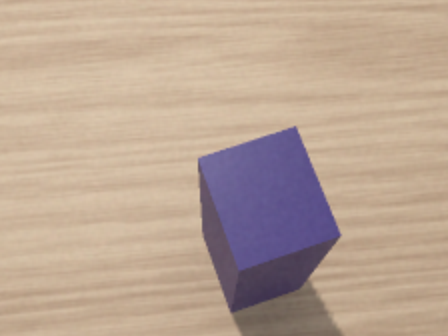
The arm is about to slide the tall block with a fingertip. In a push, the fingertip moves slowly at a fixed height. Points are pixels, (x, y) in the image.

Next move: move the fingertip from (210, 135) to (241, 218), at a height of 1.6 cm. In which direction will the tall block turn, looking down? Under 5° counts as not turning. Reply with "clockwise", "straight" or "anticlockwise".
straight
